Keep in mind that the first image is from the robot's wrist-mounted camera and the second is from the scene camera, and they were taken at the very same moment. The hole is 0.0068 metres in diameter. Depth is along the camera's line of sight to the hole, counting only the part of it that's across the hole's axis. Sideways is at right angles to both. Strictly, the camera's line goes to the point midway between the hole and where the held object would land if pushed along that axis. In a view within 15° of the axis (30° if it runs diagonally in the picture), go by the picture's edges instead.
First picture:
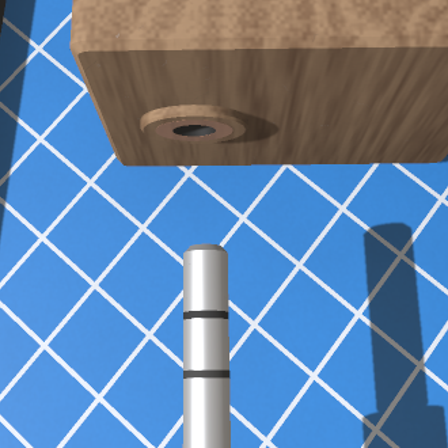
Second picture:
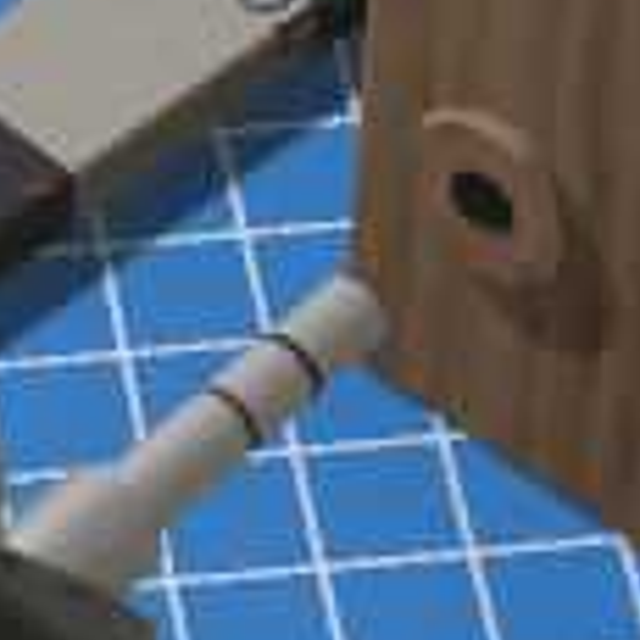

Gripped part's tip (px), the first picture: (205, 246)
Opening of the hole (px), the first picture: (194, 130)
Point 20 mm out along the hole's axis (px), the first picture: (194, 263)
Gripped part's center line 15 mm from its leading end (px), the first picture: (206, 358)
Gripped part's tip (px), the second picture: (362, 303)
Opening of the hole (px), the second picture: (483, 203)
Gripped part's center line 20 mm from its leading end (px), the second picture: (199, 444)
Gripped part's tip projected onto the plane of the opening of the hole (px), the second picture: (503, 181)
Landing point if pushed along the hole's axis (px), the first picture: (204, 123)

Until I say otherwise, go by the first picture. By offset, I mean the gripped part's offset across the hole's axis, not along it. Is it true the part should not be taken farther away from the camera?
No

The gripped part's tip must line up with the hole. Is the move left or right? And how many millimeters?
Left, 1.6 mm
